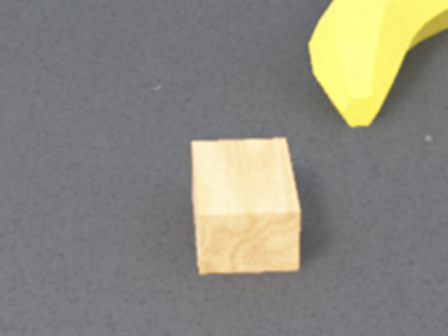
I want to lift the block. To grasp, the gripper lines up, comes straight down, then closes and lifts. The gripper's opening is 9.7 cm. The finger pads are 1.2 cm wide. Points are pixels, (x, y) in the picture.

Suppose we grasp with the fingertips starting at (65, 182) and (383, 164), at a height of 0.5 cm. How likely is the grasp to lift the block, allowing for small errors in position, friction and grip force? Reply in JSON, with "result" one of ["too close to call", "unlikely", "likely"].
{"result": "too close to call"}
